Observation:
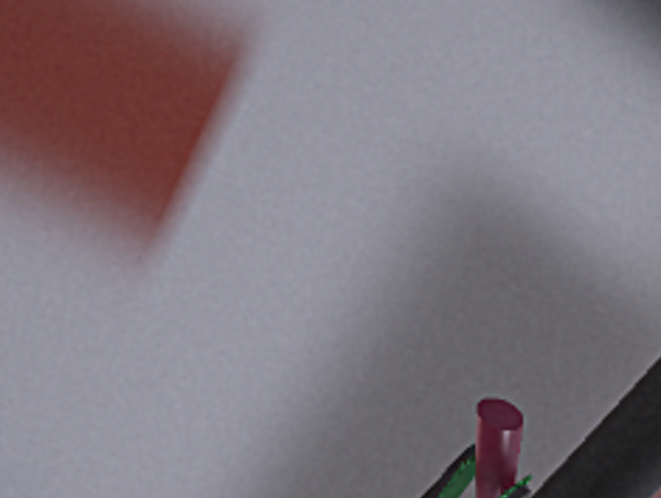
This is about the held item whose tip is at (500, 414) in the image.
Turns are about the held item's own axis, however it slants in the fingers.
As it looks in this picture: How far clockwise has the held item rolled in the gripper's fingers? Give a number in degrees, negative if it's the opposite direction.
-22
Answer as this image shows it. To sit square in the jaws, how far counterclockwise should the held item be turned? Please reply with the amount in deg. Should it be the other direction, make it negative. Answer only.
-22
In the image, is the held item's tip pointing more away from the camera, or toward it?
Toward
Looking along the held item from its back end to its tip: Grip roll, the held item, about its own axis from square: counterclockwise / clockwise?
Clockwise
